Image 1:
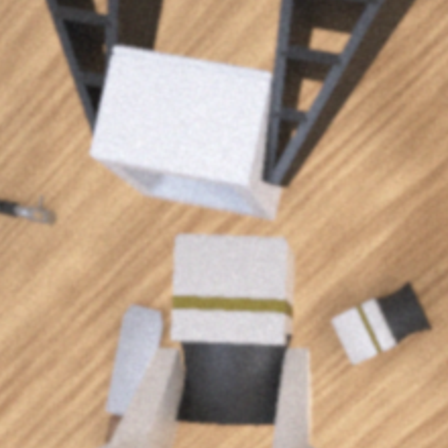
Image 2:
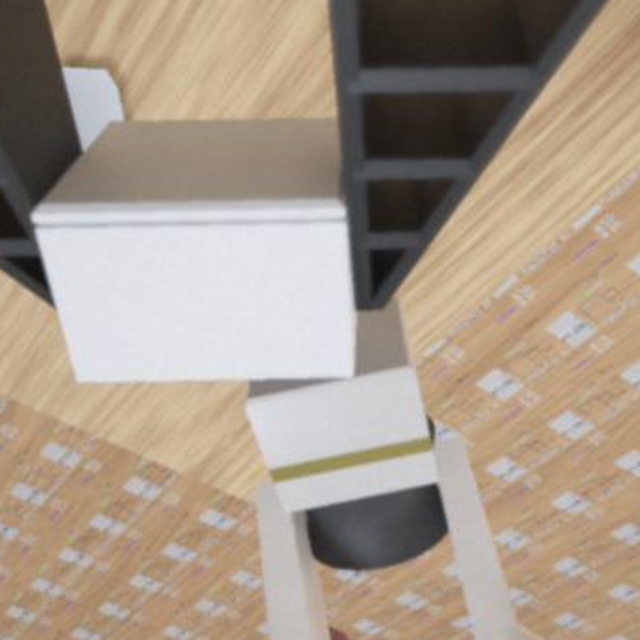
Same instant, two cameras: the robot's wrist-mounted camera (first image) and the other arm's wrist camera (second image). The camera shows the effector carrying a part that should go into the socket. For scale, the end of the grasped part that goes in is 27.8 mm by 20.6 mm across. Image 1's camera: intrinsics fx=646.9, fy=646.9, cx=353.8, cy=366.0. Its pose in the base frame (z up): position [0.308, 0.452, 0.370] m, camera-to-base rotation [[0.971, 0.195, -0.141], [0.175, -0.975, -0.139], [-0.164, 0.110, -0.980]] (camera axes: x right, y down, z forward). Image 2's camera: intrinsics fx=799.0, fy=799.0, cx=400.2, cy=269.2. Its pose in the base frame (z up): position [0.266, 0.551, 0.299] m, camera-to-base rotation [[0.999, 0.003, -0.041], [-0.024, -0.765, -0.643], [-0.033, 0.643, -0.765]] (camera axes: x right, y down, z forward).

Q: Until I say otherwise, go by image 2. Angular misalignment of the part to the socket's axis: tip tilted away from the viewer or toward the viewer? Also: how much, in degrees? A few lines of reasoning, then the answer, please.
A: Tip at [326, 345]
30 mm back along its center line: [362, 467]
If it were straight, that would be at [336, 474]
The difference has a component of 1.1 px away from the viewer
At about 3.83 px/mm, that's 1.1 / 3.83 = 0.3 mm
Its rear end leans asin(0.3 / 30) = 1° that way, so its tip points toward the viewer
Answer: 1° toward
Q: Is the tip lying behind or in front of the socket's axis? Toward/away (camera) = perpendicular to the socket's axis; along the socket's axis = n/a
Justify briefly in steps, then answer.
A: Image 2: tip at [326, 345], socket at [233, 318]
Image 1: tip at [238, 243], socket at [189, 190]
Let g be the gap along the axis, d the offset away from image 2's camera, and s the offset to the right in image 2
s ≈ 14.5 mm
In image 2 it looks 6.9 mm out along the axis: 0.84 g - 0.55 d + 0.04 s = 6.9
In image 1 it looks 9.6 mm out along the axis: 0.98 g + 0.22 d - 0.05 s = 9.6
Solving: g = 9.8 mm, d = 3.4 mm
Answer: Behind
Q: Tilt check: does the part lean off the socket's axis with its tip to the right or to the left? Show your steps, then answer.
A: Tip at [326, 345]
30 mm back along its center line: [362, 467]
If it were straight, that would be at [336, 474]
The difference has a component of 27.1 px to the right
At about 5.3 px/mm, that's 27.1 / 5.3 = 5.1 mm
Its rear end leans asin(5.1 / 30) = 10° that way, so its tip points to the left
Answer: Left
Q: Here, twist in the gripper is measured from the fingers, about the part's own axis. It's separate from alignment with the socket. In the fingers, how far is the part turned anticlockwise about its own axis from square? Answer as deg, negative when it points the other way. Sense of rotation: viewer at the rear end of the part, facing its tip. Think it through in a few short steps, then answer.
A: Across its tip, its midline runs from [250, 361] to [402, 329]
Square in the fingers, that would run from [250, 361] to [402, 329]
So it's rolled about 0°
Answer: 0
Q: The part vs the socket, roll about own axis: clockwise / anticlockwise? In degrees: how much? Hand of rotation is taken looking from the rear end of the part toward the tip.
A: 5° clockwise
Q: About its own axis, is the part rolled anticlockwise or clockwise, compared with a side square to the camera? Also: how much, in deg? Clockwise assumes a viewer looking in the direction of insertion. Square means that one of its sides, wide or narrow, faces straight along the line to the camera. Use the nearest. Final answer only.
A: 8° anticlockwise
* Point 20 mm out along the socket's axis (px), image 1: [173, 266]
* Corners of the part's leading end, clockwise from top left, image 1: [178, 233], [284, 237], [292, 251], [197, 248]
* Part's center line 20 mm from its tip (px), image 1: [235, 319]
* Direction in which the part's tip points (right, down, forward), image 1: [0.04, -1.00, 0.00]
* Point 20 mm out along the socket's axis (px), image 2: [247, 416]
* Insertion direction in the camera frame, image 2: [-0.01, -0.86, -0.51]
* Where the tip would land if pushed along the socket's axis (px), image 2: [323, 297]
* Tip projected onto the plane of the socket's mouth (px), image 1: [246, 207]
